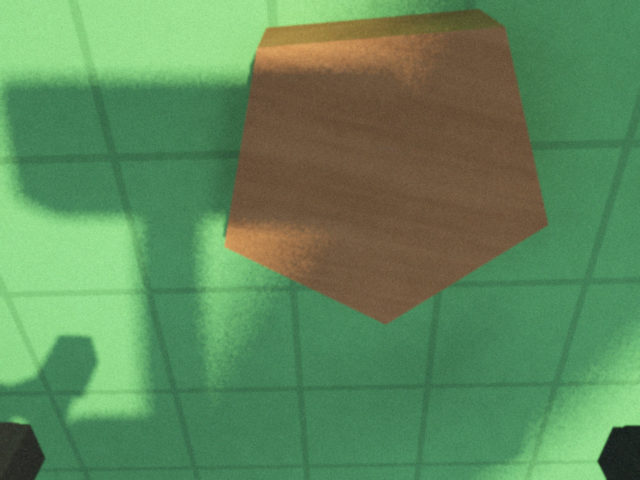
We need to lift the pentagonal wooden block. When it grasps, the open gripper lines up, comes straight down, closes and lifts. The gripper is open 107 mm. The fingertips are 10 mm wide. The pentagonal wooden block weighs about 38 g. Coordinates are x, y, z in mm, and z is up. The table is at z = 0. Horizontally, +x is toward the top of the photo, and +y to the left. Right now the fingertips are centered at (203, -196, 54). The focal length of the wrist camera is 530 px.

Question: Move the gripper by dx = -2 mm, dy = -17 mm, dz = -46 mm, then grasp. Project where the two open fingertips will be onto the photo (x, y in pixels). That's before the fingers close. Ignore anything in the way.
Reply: (182, 298) and (586, 299)

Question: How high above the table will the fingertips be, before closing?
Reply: 8 mm

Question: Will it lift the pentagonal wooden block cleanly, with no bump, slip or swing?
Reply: No
